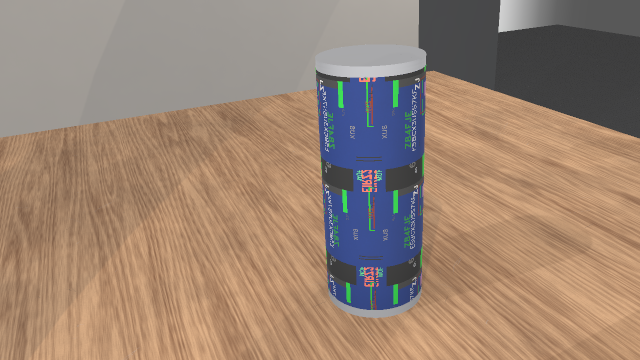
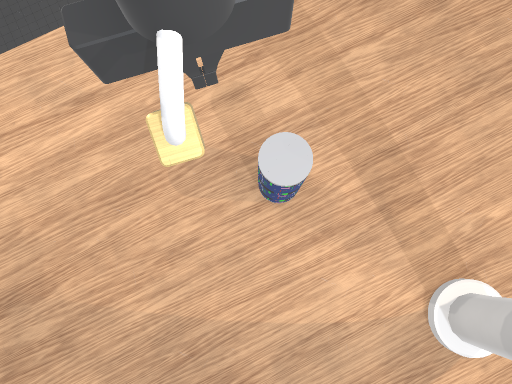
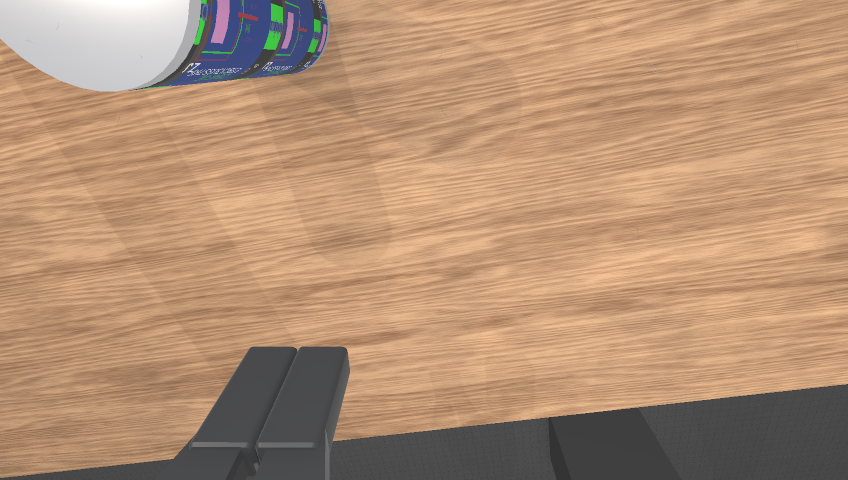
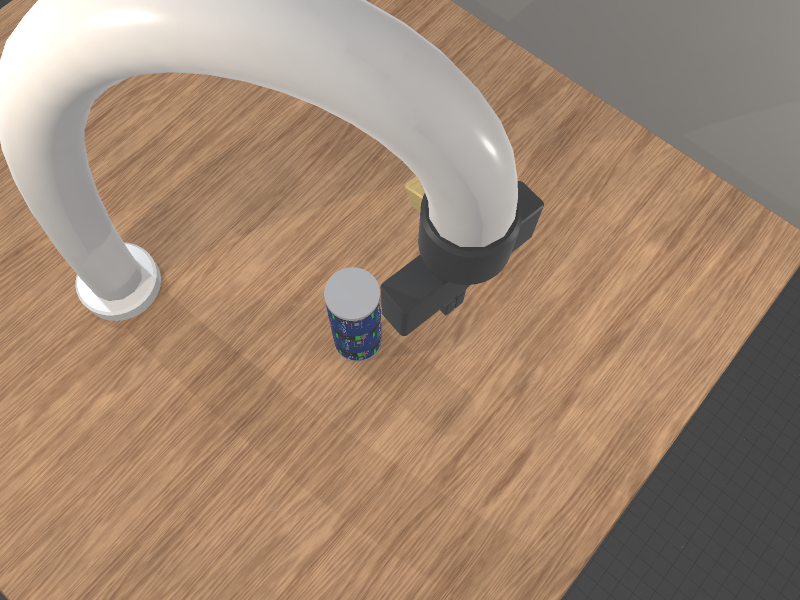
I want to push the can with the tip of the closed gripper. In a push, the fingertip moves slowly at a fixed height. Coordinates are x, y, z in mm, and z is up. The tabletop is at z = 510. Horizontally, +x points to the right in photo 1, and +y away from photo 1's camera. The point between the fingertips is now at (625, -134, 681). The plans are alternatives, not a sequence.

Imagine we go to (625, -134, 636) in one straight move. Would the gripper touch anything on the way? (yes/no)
no

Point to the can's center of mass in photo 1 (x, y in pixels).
(372, 182)

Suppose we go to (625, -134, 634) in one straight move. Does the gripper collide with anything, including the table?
No
